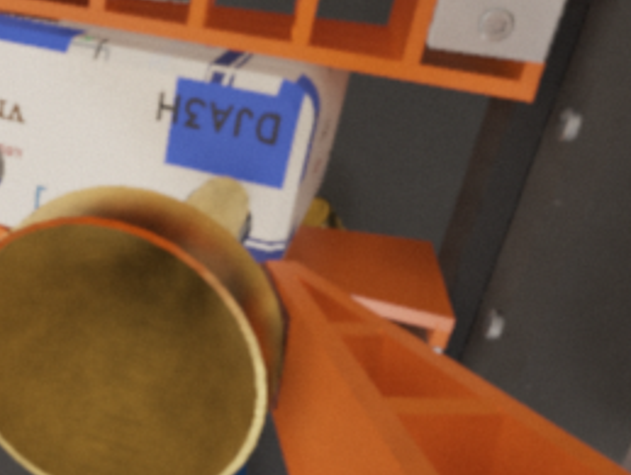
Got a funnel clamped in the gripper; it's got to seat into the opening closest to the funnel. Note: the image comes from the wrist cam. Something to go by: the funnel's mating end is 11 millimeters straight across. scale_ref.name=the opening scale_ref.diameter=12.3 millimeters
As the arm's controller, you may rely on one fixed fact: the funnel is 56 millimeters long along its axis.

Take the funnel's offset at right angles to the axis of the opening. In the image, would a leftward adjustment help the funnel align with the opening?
Yes
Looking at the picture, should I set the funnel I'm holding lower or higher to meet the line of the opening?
lower
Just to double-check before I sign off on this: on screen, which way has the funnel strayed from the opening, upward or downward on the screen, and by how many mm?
Upward, 4.3 mm
